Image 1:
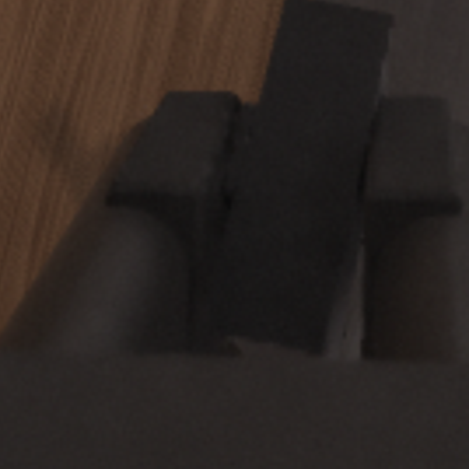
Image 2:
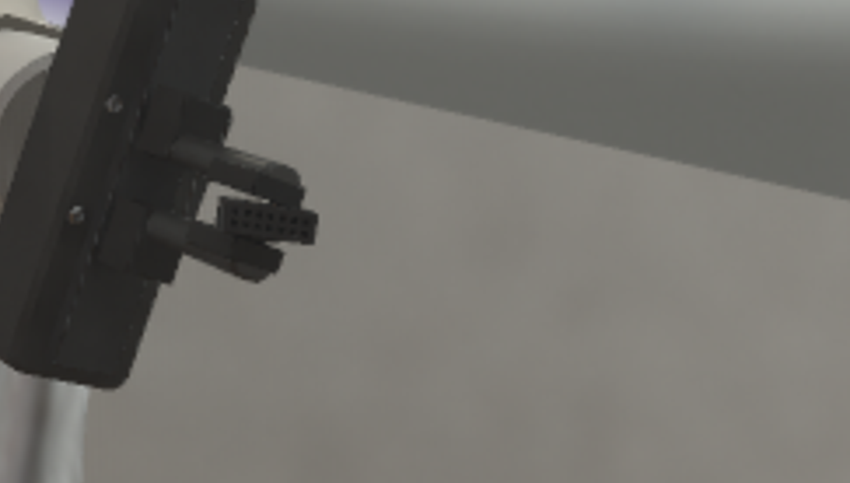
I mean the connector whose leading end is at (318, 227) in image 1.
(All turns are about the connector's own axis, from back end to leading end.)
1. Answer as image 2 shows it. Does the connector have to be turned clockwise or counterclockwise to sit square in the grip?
Clockwise
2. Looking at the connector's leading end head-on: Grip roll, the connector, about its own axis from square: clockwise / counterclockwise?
Counterclockwise
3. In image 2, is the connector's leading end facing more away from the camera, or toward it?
Toward
